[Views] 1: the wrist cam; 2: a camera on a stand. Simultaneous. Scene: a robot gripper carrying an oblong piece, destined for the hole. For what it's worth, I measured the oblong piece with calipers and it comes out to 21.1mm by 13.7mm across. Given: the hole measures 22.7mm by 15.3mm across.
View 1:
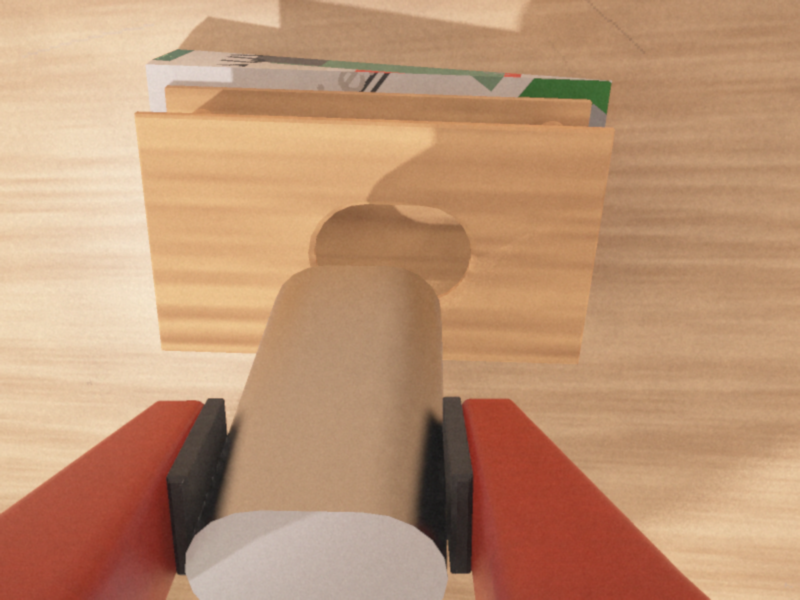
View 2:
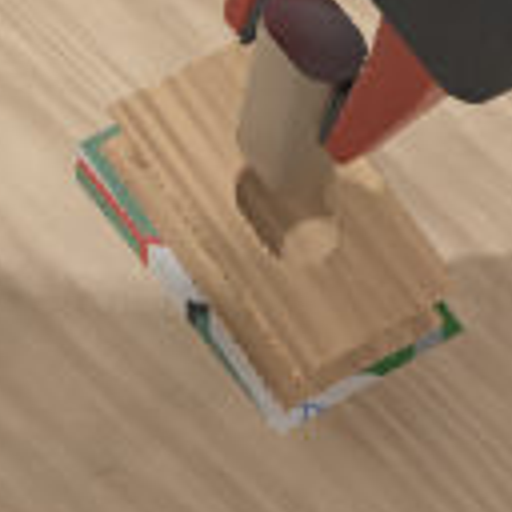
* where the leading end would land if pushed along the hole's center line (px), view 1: (363, 260)
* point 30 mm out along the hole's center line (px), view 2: (312, 132)
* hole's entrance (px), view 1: (392, 256)
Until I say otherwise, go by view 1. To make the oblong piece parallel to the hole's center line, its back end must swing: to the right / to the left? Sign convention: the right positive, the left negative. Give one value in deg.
1
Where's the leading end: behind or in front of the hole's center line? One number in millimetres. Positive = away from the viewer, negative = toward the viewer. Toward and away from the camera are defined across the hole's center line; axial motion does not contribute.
0.9
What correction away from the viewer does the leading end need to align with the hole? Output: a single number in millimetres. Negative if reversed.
-0.9
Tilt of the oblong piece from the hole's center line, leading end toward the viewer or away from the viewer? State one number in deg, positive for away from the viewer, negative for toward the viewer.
-1
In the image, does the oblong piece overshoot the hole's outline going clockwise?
No.
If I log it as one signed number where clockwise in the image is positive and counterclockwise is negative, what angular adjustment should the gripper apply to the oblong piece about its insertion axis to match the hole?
2°
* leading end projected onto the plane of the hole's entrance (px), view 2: (272, 193)
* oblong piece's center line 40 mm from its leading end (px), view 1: (319, 553)
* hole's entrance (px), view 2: (287, 209)
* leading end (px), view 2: (285, 152)
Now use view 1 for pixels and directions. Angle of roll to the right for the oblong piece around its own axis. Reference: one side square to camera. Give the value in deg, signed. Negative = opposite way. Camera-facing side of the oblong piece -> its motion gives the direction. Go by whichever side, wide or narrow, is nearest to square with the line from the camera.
-10
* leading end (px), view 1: (357, 314)
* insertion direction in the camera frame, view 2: [-0.11, 0.44, 0.89]
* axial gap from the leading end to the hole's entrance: 16.5 mm
